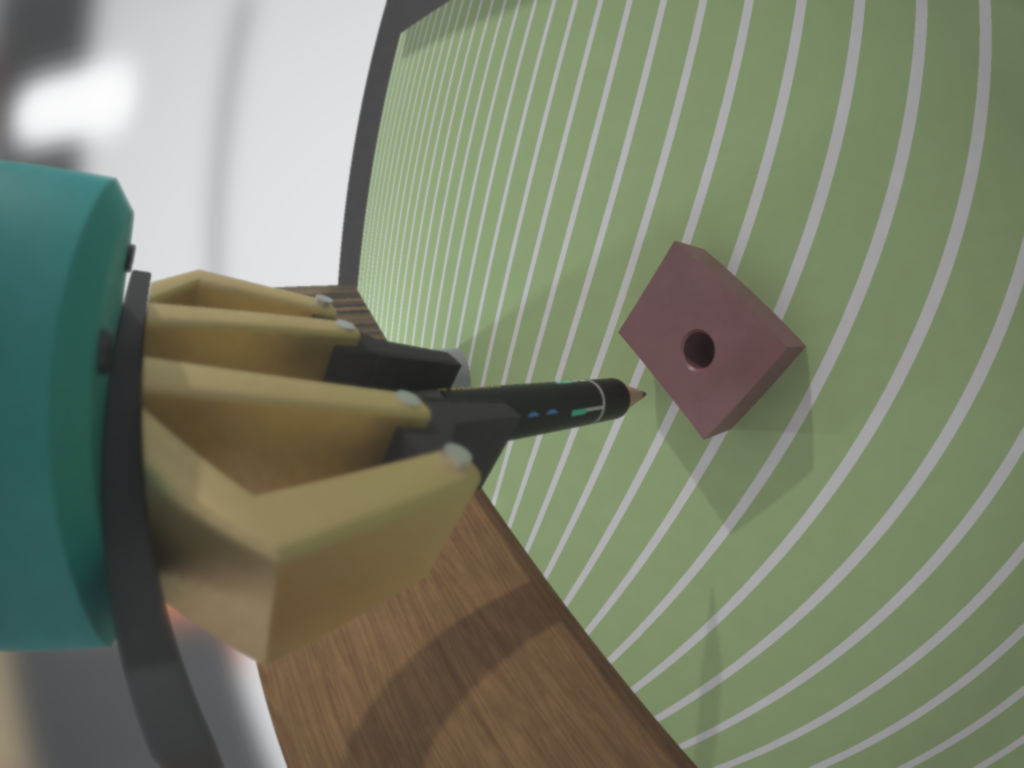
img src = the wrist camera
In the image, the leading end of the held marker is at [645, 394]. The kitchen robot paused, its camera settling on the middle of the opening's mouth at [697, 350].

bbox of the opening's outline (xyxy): [682, 331, 713, 369]
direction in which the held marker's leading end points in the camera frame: [0.71, -0.04, 0.70]
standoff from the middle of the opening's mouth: 31 mm
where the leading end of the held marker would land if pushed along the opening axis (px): [683, 387]

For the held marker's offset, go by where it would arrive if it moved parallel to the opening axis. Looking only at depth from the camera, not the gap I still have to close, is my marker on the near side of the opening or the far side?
It's on the far side.

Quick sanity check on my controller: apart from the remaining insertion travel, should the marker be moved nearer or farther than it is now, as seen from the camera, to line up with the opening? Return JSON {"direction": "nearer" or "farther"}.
{"direction": "nearer"}

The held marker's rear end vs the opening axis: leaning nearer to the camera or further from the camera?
nearer

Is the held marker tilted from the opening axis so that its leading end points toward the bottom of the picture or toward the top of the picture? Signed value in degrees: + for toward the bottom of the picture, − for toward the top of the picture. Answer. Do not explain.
2
